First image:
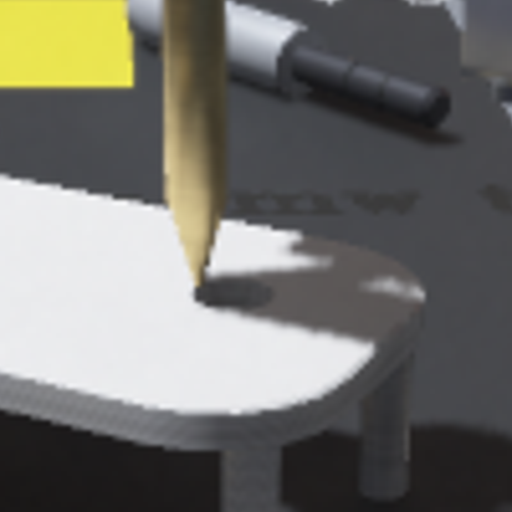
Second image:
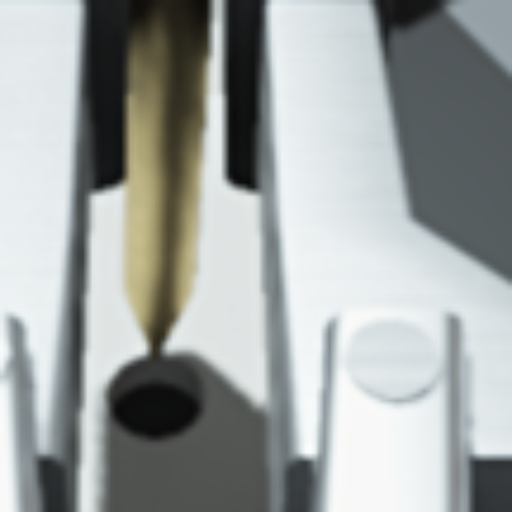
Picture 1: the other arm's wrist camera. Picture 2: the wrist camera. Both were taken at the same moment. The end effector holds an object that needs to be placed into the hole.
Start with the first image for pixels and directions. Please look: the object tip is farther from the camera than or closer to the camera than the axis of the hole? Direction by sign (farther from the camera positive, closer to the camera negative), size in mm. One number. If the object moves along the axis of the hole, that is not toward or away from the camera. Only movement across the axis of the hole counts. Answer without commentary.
+1.6
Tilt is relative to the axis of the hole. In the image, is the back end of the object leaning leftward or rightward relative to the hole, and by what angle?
Leftward, 2°
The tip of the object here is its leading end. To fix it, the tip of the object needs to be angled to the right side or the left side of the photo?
It needs to be angled to the left side.
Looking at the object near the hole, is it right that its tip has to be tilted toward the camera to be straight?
No
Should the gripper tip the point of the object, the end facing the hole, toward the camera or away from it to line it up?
Away from it
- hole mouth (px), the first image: (232, 293)
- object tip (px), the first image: (198, 285)
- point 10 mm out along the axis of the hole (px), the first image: (234, 195)
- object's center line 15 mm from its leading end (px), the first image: (196, 134)
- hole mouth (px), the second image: (155, 395)
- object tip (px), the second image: (155, 355)
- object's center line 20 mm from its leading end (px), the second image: (163, 184)
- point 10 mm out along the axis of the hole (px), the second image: (154, 319)
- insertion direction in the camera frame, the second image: [0.00, 0.76, 0.65]
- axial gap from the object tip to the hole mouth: 0.2 mm
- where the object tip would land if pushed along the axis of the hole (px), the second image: (155, 356)
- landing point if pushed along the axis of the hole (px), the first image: (198, 286)
